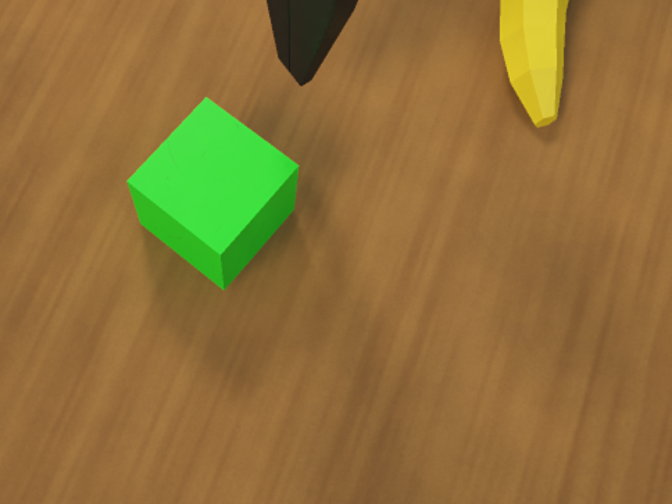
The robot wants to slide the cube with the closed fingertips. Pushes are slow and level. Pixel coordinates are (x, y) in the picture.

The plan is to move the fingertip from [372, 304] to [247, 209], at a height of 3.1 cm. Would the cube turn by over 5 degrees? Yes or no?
No
